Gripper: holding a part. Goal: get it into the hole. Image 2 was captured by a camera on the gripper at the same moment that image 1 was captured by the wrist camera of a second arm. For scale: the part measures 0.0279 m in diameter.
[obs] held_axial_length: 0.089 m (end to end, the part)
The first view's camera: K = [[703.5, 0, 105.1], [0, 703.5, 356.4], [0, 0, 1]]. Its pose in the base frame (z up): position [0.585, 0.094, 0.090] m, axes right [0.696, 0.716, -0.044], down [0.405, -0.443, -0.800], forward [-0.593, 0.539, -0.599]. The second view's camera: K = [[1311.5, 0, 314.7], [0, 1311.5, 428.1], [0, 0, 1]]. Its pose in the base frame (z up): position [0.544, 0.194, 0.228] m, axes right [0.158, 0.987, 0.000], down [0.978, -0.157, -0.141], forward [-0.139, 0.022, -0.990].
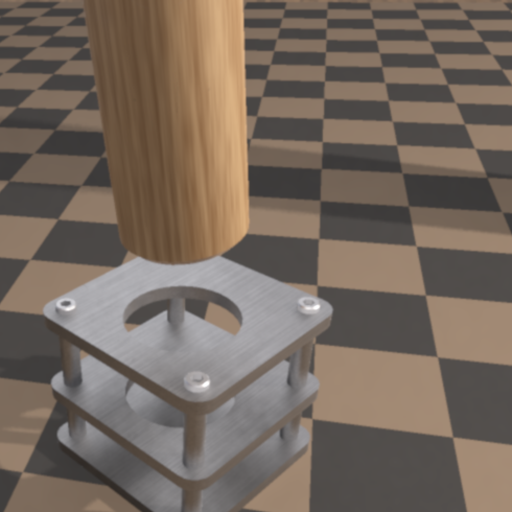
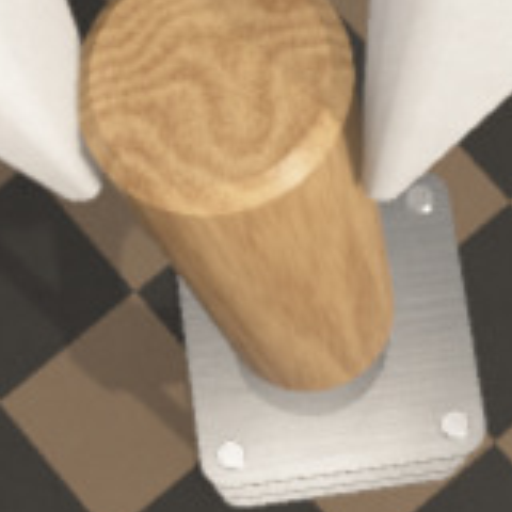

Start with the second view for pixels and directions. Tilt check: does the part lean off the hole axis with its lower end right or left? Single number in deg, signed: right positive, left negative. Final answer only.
6
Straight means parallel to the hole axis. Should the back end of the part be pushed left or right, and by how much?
Right, 6°
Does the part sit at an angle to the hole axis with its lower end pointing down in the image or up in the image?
down
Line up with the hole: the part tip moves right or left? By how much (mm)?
0.0 mm
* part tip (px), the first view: (184, 235)
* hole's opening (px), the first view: (182, 316)
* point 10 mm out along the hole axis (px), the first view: (183, 280)
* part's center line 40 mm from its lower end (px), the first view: (166, 44)
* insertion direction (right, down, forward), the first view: [0.04, 0.80, 0.60]
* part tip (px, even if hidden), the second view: (309, 311)
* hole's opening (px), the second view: (310, 338)
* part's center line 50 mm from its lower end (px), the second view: (266, 207)
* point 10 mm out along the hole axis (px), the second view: (310, 326)
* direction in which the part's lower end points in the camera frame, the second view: [0.11, 0.17, 0.98]
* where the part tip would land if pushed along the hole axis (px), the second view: (310, 338)
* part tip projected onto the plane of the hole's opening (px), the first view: (182, 316)
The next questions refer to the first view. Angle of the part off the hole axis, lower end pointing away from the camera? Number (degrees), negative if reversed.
2
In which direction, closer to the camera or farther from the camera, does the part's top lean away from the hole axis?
closer
